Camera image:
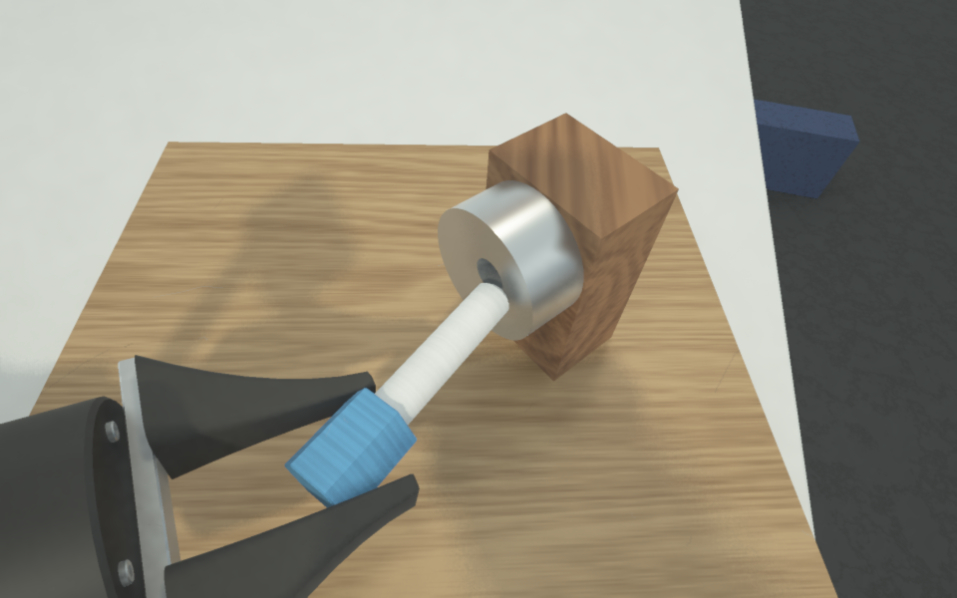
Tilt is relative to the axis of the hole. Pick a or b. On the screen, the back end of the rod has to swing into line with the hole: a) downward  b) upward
b
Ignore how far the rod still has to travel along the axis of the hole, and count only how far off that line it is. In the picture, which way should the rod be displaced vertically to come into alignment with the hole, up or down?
Up
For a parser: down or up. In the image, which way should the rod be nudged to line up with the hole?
up
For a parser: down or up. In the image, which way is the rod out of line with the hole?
down
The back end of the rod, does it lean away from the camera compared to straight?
No
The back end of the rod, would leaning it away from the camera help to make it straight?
Yes
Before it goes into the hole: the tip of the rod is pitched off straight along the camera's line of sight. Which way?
Away from the lens
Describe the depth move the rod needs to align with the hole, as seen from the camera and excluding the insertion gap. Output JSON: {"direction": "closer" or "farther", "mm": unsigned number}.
{"direction": "farther", "mm": 1.8}
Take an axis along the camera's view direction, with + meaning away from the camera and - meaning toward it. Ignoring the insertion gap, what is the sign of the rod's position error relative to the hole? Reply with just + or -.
-
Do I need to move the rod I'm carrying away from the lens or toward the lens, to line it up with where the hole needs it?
I need to move it away from the lens.
